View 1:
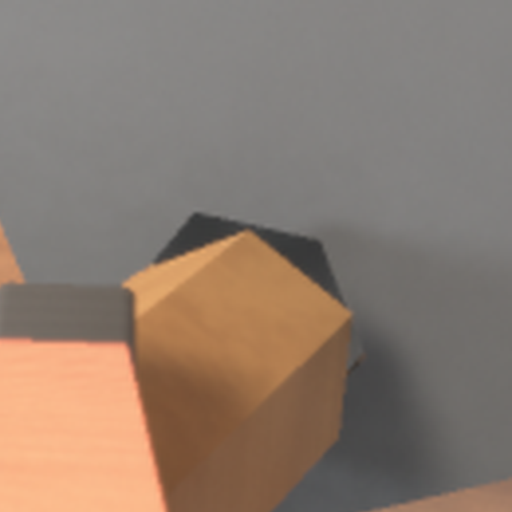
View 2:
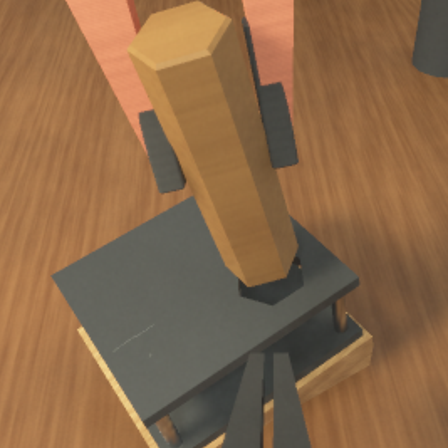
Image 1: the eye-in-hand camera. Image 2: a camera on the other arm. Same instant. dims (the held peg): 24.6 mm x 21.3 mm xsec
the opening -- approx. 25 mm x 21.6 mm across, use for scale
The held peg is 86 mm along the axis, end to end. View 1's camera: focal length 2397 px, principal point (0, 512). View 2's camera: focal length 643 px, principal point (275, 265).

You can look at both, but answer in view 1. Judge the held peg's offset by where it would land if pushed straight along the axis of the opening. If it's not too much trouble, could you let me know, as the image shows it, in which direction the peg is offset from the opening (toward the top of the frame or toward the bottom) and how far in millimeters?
Toward the top of the frame, 1 mm

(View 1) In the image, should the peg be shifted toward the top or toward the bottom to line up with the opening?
Toward the bottom

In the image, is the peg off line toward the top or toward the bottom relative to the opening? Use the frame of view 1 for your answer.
Toward the top

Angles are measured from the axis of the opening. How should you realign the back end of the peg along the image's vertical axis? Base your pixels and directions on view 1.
Tilt it down

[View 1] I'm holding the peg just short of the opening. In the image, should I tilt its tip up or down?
Up

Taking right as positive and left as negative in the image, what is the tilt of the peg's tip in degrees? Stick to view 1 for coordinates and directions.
4.1°

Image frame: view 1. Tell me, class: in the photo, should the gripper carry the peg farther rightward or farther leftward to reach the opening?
It should carry it farther leftward.

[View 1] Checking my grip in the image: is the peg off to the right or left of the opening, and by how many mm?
Right, 2 mm
